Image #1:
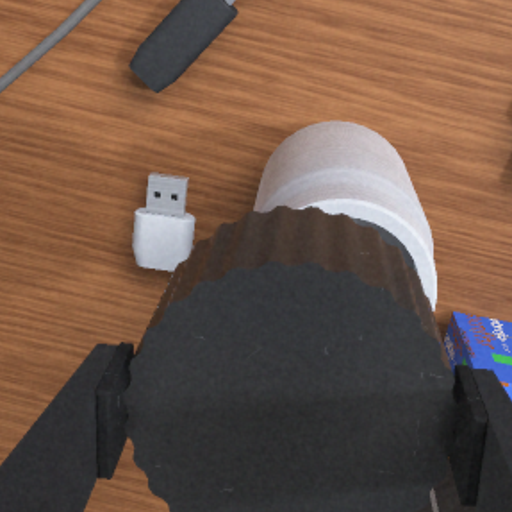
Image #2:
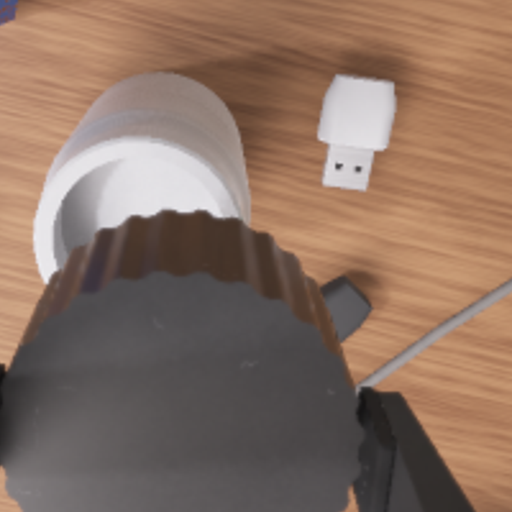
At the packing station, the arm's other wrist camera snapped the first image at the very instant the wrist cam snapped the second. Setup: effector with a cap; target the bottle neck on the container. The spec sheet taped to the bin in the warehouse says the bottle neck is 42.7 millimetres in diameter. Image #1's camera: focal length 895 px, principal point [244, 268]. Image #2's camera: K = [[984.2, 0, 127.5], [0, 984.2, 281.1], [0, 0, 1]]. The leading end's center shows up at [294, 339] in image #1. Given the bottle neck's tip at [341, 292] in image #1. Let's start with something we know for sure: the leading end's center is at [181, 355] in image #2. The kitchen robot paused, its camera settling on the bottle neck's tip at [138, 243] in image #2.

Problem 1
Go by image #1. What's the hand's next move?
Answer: Shift the cap 9.4 mm right and 6.8 mm farther from the camera. Then push it straight on.
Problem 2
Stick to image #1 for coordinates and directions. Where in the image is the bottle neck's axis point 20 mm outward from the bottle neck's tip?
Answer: [343, 327]
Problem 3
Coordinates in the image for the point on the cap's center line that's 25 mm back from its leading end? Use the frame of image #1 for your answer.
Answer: [289, 405]
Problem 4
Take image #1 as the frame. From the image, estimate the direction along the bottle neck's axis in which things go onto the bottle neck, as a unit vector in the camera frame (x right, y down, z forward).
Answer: [0.08, -0.33, 0.94]
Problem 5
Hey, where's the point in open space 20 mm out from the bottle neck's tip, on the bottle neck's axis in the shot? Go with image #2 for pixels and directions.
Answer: [131, 275]
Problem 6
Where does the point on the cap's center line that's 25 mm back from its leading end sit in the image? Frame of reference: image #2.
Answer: [177, 428]
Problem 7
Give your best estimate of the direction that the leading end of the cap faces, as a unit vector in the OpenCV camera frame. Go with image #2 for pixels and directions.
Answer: [0.07, -0.33, 0.94]
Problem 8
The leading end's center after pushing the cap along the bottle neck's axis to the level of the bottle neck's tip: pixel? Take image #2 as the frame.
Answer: [186, 274]
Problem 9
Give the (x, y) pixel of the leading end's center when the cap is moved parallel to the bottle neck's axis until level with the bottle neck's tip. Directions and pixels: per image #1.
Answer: [298, 264]
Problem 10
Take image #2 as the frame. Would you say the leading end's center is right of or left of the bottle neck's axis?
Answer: Right
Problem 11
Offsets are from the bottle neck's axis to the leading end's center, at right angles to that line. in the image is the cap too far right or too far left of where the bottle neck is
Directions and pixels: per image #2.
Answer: too far right
